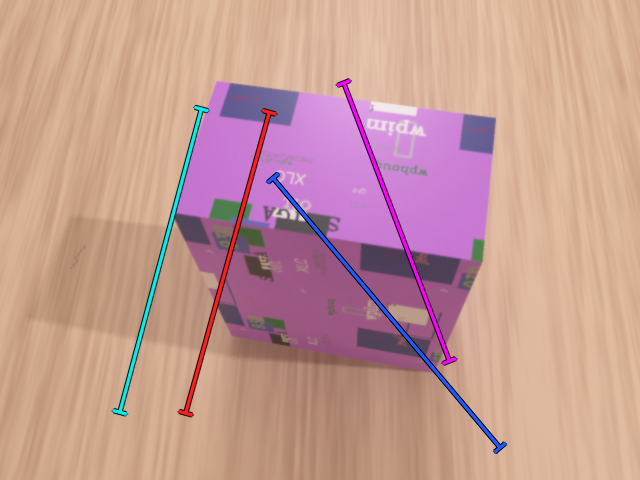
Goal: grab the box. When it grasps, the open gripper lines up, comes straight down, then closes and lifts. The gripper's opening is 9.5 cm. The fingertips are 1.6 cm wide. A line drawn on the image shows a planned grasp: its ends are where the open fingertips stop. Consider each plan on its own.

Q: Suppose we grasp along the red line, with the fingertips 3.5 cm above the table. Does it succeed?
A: Yes

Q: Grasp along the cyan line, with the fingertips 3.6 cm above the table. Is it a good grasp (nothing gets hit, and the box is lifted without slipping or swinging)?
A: No.

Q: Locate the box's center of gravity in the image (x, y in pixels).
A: [340, 246]
